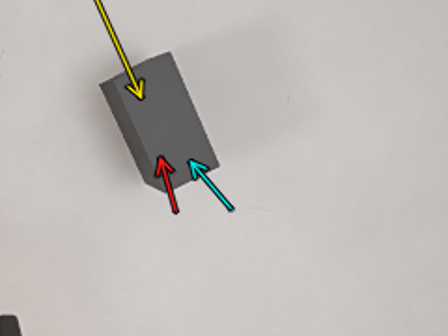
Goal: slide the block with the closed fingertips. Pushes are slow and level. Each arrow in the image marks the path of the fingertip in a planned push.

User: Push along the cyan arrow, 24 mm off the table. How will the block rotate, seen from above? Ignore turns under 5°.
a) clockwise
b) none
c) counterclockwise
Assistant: b
